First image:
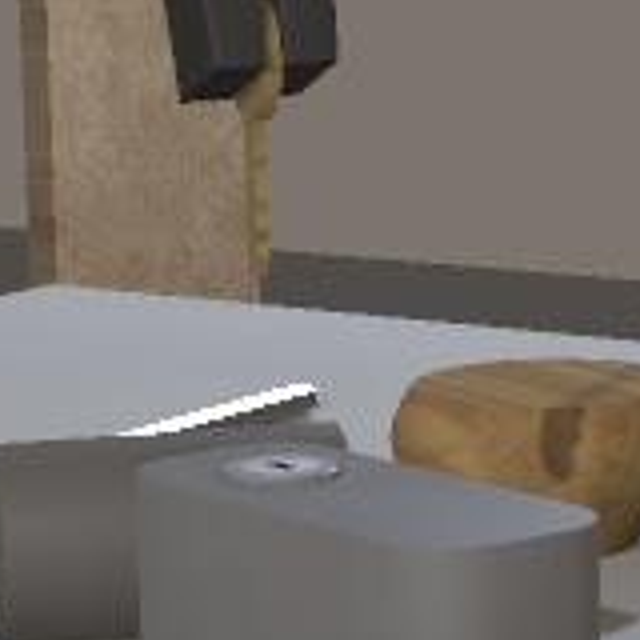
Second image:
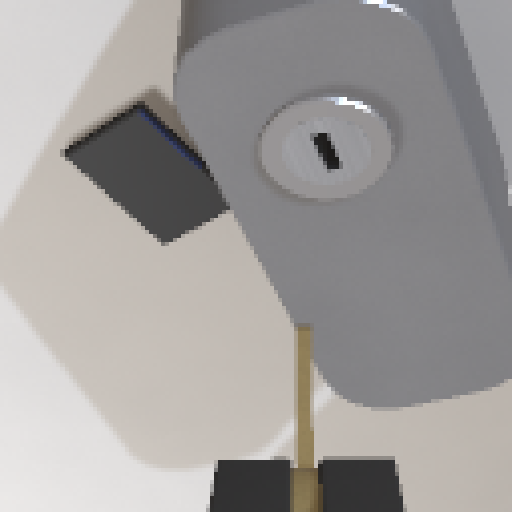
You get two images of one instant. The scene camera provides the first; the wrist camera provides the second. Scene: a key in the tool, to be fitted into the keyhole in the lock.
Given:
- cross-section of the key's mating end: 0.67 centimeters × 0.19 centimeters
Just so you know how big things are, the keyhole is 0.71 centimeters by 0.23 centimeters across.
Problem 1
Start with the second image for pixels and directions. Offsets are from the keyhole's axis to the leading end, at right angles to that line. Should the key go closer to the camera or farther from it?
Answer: Closer
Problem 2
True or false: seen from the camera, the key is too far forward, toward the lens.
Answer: False
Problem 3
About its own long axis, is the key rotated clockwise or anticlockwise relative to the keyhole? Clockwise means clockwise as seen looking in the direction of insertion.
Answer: clockwise
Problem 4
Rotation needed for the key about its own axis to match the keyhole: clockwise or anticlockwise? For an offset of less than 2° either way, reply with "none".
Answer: anticlockwise
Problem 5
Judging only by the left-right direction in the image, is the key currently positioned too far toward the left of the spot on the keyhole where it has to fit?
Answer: Yes
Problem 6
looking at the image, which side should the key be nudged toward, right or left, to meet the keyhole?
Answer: right
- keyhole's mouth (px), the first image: [280, 465]
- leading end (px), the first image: [259, 274]
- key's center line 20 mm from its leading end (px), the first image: [256, 148]
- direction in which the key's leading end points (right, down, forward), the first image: [0.06, 0.97, 0.25]
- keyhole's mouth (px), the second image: [326, 151]
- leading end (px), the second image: [304, 329]
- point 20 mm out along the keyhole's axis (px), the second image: [329, 249]
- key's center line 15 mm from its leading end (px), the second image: [305, 421]
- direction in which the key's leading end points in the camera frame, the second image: [-0.01, -0.83, 0.56]
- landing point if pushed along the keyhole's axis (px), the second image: [302, 165]
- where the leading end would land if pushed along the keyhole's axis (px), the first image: [264, 470]
